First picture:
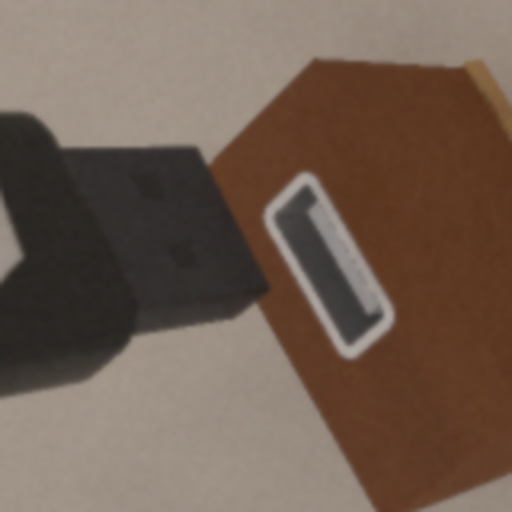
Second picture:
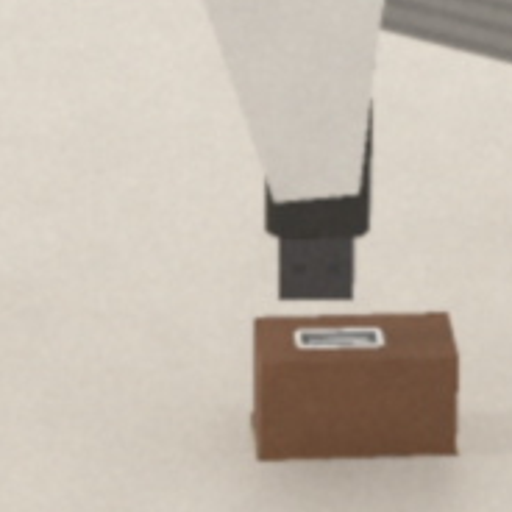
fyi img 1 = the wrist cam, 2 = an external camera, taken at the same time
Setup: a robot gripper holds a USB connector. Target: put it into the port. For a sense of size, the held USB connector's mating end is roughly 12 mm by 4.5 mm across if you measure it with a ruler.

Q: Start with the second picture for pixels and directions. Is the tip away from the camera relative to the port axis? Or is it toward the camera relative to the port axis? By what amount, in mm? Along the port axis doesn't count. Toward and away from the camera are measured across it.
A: toward, 0.5 mm

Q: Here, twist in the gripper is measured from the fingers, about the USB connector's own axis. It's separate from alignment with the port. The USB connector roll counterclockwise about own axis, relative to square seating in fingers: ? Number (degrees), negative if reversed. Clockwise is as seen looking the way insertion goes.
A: 0

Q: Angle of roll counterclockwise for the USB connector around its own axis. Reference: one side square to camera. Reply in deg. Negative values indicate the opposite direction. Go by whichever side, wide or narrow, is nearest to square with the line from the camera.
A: +2

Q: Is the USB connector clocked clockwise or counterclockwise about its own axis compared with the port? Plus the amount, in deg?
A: clockwise, 3°

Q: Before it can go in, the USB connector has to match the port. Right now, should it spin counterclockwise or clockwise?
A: counterclockwise

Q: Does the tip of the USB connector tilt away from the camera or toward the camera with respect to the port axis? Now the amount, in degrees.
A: 0°
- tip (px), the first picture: (217, 232)
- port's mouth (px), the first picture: (328, 265)
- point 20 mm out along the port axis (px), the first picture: (84, 297)
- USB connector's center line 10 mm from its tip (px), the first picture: (87, 244)
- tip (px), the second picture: (315, 295)
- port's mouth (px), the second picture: (339, 338)
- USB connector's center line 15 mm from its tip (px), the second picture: (317, 210)
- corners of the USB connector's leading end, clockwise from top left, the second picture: (277, 289), (352, 289), (353, 301), (278, 301)
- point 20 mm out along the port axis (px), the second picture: (341, 225)
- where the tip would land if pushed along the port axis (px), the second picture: (314, 339)
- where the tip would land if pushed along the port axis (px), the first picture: (302, 224)
